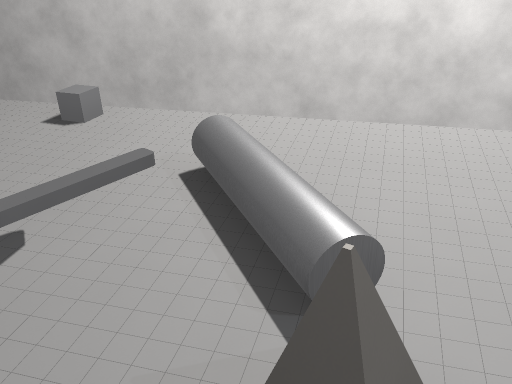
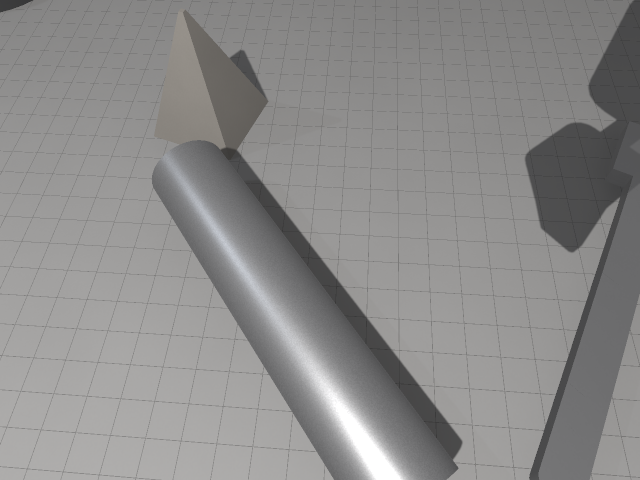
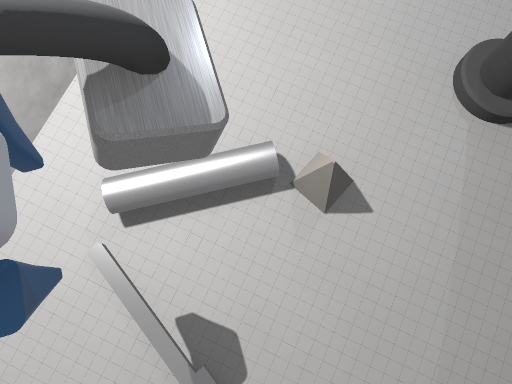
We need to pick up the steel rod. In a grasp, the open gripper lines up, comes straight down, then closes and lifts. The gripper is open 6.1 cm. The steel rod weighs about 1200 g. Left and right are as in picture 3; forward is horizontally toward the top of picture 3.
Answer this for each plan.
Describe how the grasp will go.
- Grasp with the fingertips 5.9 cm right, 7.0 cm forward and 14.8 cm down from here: It's held firmly, and lifts cleanly.
